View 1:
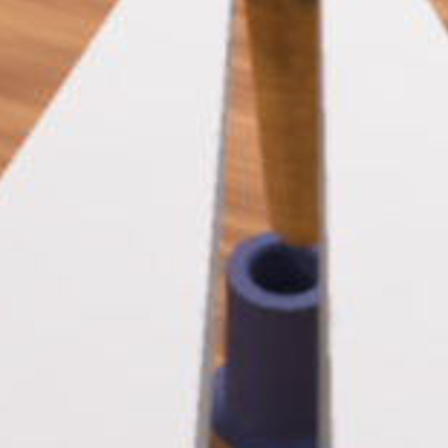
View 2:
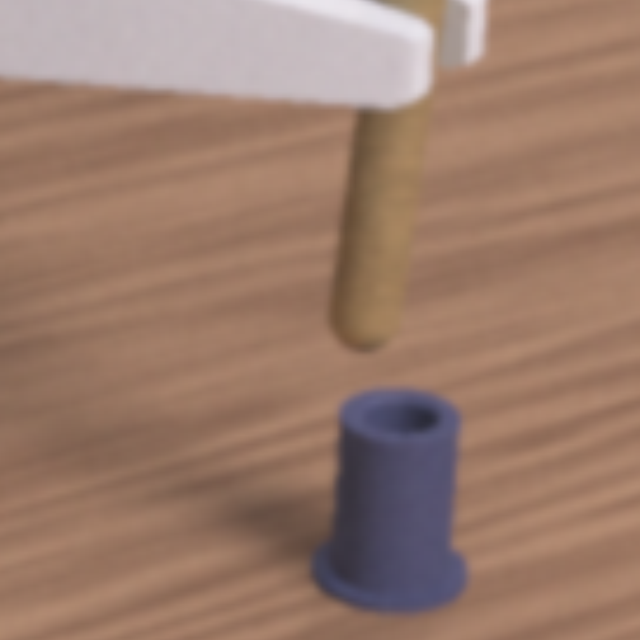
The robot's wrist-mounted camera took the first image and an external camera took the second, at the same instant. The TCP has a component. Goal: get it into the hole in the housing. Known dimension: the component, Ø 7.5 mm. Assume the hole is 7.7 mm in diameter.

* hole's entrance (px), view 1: [285, 268]
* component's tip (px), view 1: [306, 239]
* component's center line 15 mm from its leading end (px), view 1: [294, 114]
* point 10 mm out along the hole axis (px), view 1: [288, 190]
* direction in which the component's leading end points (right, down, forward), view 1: [0.09, 0.91, 0.40]
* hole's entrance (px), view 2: [400, 414]
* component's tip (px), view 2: [359, 349]
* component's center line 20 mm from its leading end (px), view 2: [386, 163]
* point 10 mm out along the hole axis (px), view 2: [406, 326]
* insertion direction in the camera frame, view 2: [-0.05, 0.86, 0.50]
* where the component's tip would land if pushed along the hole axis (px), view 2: [355, 411]
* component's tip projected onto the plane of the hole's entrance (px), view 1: [304, 295]

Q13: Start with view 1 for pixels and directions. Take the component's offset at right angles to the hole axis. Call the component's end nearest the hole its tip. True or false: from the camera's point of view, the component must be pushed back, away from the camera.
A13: True

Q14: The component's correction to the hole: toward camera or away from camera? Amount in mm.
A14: Away from camera, 4.0 mm.

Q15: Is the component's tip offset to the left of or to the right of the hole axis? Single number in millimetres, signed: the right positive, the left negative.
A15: 2.1

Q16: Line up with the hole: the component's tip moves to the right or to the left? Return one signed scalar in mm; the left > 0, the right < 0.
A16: 2.1

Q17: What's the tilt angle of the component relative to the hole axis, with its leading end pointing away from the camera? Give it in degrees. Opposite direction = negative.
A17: -1.2

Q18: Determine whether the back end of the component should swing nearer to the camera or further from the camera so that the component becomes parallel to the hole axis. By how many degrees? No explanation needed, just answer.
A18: 1.2 degrees nearer

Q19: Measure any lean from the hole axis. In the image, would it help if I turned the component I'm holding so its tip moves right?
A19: No

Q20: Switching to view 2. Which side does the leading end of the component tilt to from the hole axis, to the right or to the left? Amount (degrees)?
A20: 4.1 degrees left

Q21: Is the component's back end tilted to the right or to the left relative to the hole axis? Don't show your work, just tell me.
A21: right

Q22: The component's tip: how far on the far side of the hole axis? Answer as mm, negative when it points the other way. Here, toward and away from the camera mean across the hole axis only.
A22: 0.0
